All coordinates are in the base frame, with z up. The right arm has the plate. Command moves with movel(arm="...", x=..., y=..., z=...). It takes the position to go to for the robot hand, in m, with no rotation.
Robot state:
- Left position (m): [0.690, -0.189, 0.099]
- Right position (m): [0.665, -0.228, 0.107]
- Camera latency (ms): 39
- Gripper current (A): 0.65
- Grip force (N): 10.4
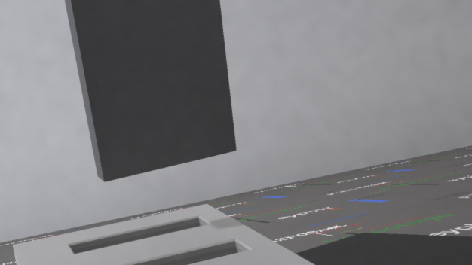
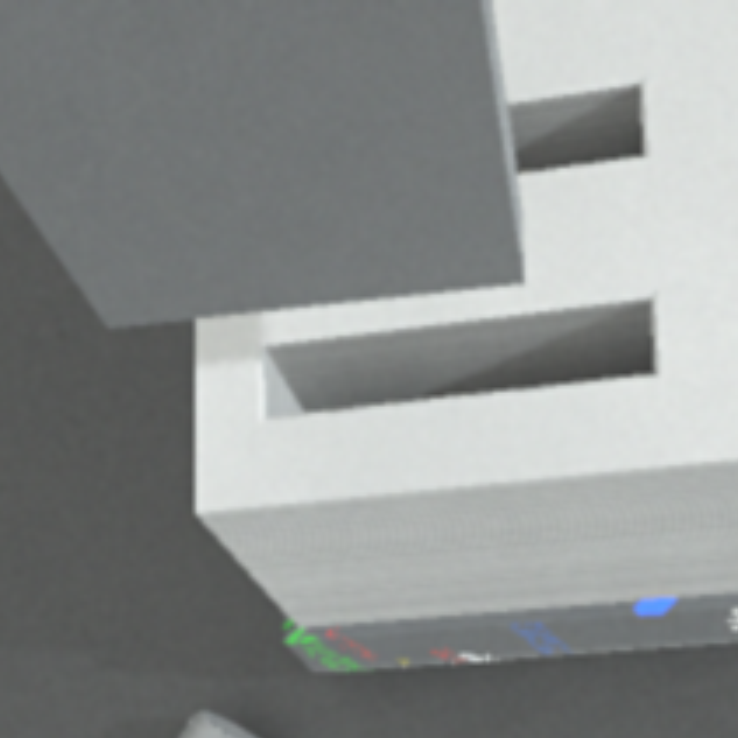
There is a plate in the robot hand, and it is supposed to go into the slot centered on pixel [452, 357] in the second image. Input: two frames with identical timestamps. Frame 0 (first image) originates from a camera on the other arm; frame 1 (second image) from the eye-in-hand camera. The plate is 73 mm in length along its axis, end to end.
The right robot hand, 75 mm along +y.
movel(arm="right", x=0.665, y=-0.153, z=0.107)
